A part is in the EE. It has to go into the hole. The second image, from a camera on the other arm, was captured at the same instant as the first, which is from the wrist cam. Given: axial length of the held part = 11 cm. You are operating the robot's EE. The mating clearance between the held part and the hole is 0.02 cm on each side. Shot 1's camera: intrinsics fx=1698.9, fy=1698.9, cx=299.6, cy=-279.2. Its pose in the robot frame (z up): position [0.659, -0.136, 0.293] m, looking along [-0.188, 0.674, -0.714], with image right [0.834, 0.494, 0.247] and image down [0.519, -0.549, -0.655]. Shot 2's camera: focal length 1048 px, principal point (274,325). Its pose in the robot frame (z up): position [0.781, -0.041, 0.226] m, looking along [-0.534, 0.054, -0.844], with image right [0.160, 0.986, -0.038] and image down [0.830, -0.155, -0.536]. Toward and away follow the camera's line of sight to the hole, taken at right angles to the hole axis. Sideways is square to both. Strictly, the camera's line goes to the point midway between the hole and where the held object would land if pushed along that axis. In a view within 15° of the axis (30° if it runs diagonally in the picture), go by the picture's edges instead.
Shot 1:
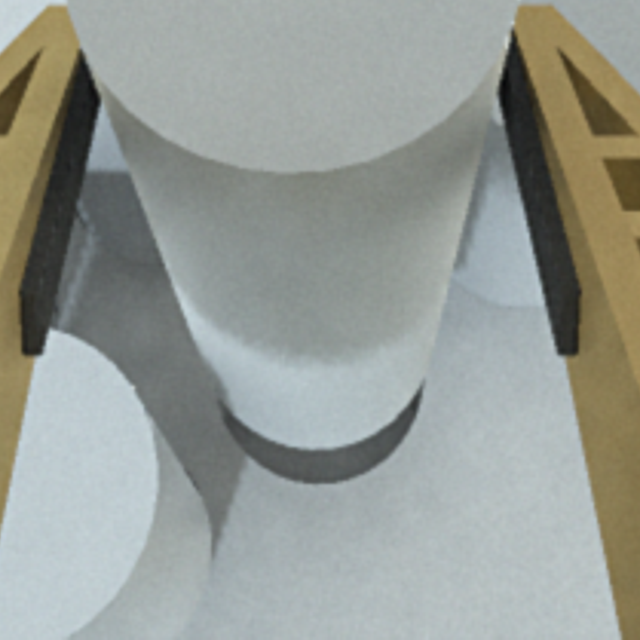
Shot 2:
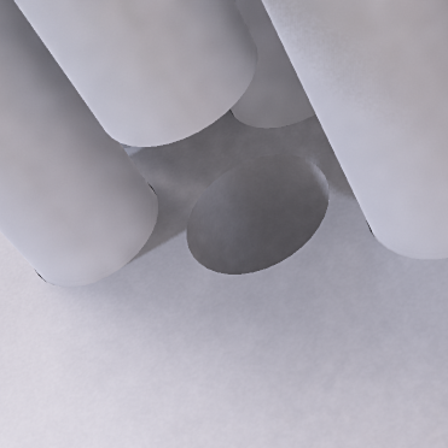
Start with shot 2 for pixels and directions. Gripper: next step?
It's lined up and straight, so push it straight in.
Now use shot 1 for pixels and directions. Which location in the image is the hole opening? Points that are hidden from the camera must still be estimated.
(318,369)
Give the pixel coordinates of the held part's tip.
(316,321)
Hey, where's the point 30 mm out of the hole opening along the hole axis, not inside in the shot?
(316,324)
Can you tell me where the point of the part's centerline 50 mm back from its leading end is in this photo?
(309,208)
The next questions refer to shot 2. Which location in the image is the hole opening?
(256,212)
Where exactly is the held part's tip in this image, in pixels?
(177,81)
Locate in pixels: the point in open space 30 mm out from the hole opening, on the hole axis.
(185,93)
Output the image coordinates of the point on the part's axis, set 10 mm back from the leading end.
(148,33)
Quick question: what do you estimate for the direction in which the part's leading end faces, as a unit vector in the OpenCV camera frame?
[0.36, 0.55, 0.75]
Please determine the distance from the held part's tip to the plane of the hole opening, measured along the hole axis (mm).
32.6 mm
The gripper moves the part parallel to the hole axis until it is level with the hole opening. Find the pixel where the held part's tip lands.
(255,212)
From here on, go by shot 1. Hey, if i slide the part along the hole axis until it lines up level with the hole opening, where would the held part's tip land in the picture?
(318,370)
